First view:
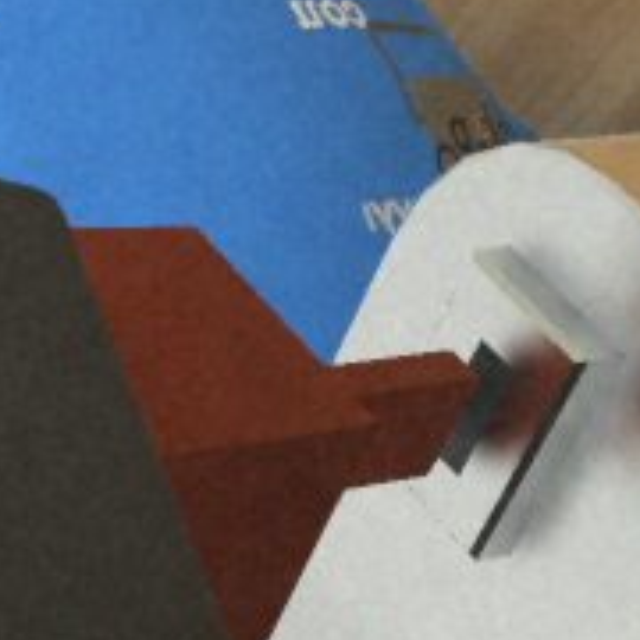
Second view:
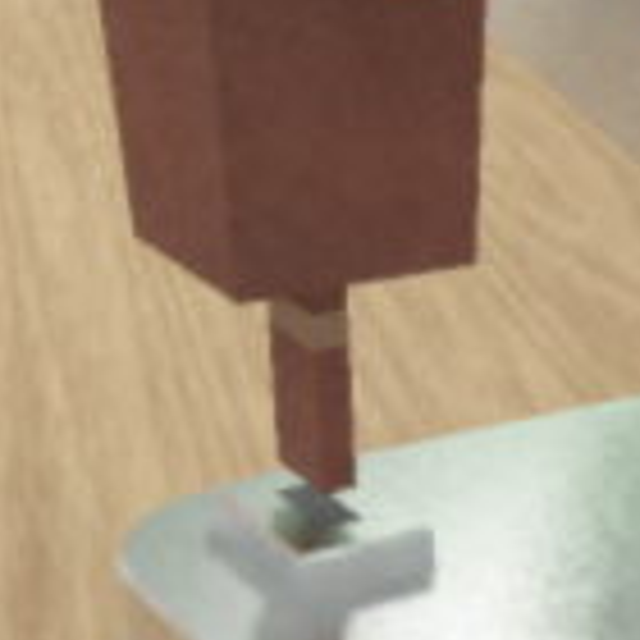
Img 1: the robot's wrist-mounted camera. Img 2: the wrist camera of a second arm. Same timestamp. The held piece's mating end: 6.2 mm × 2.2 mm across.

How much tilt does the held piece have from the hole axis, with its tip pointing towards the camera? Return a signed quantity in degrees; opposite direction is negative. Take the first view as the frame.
0

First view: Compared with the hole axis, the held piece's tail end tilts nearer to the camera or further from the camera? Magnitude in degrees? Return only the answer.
0°
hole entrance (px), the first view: [470, 408]
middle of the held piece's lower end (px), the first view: [442, 412]
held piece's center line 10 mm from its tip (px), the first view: [287, 436]
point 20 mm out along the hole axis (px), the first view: [151, 457]
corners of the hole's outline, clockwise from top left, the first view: [481, 337], [516, 372], [458, 477], [426, 443]
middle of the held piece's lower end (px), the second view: [316, 475]
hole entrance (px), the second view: [318, 505]
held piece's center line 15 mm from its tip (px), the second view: [301, 228]
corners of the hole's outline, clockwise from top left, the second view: [274, 490], [314, 481], [364, 519], [322, 529]
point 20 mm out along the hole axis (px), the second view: [298, 173]
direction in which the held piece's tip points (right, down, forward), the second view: [-0.03, 0.88, 0.47]
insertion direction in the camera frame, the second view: [-0.03, 0.88, 0.47]
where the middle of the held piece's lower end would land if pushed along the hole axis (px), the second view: [318, 505]
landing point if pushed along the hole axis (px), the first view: [470, 408]
